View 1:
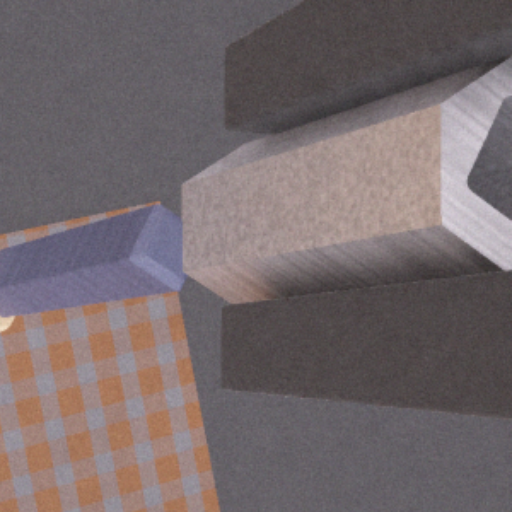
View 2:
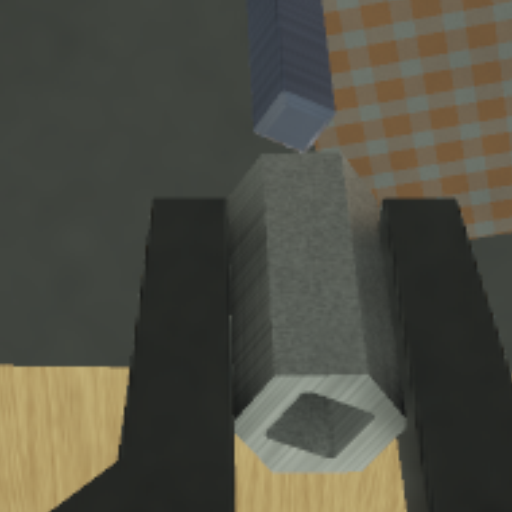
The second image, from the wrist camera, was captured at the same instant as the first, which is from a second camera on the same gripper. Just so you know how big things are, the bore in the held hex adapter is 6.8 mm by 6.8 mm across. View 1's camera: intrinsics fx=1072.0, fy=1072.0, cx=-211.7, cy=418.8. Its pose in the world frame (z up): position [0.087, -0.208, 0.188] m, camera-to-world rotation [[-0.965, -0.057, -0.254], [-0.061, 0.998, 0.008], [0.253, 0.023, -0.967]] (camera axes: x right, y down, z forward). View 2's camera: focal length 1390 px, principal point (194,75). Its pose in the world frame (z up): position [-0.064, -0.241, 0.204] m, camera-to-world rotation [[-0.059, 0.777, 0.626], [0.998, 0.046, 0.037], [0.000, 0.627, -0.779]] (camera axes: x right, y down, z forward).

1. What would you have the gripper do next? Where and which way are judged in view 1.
It's lined up and straight, so push it straight on.
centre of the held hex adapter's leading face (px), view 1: (244,229)
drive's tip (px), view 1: (173,246)
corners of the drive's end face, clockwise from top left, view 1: (164,207), (206,236), (183,284), (140,256)
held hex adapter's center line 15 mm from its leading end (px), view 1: (383,198)
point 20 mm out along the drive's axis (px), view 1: (330,211)
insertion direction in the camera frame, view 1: [-0.25, -0.02, 0.97]
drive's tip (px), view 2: (294,128)
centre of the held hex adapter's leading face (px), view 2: (300,199)
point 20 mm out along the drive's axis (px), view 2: (307,275)
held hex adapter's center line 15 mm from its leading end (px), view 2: (310,320)
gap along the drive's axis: 10.2 mm
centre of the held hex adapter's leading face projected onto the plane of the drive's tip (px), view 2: (294,129)
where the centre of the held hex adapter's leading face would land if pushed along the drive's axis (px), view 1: (172,245)
